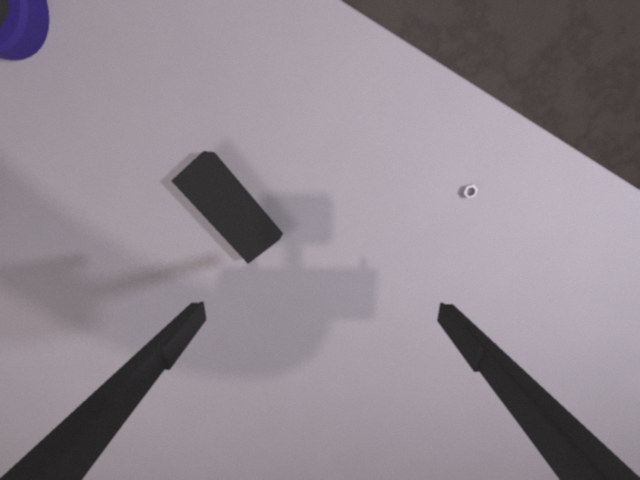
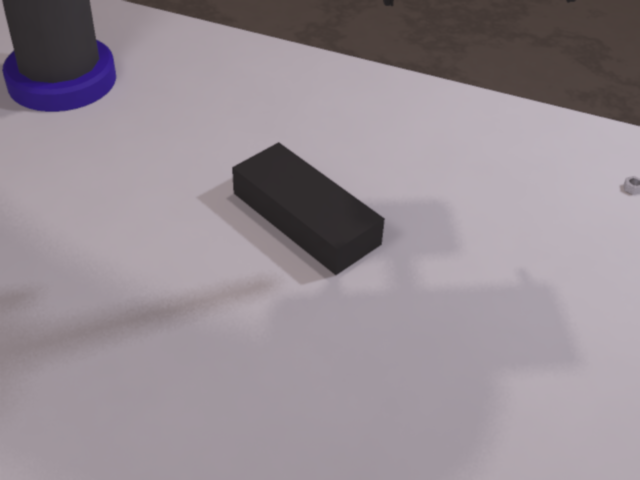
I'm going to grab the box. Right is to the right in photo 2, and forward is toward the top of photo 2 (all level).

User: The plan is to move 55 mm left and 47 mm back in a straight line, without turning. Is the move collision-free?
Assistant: Yes
